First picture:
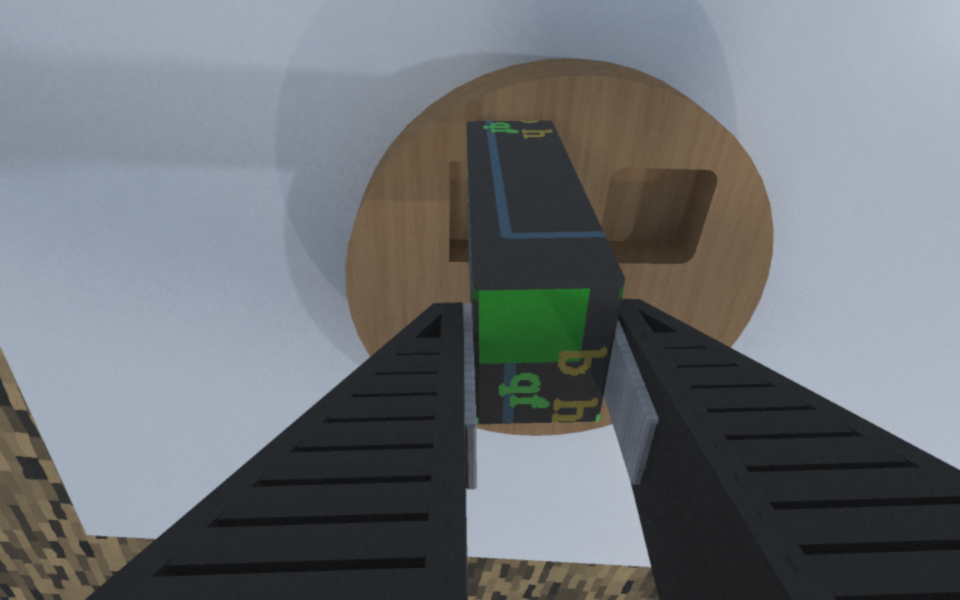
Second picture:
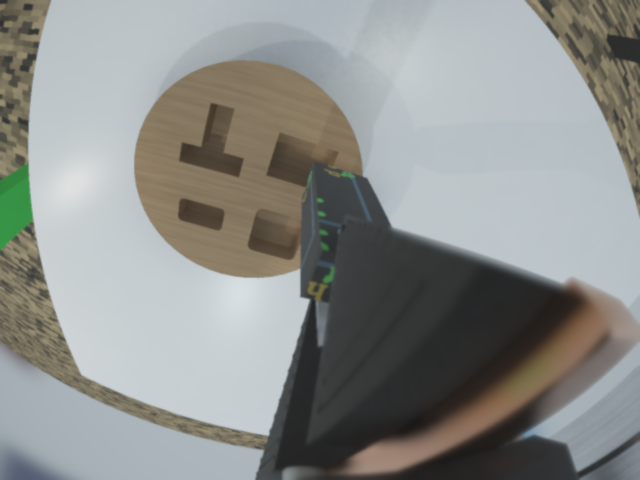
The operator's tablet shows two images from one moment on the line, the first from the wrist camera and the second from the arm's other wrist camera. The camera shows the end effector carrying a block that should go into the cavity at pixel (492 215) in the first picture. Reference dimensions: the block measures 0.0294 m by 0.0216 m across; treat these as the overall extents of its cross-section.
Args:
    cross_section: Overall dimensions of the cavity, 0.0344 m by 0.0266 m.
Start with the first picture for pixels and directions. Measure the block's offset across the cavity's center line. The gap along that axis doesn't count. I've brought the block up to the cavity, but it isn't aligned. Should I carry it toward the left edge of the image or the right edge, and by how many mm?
The left edge, 6 mm
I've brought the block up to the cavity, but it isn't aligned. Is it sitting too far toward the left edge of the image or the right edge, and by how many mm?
The right edge, 6 mm
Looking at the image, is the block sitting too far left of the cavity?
No
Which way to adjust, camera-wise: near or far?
Far.
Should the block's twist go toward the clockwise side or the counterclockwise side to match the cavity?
clockwise
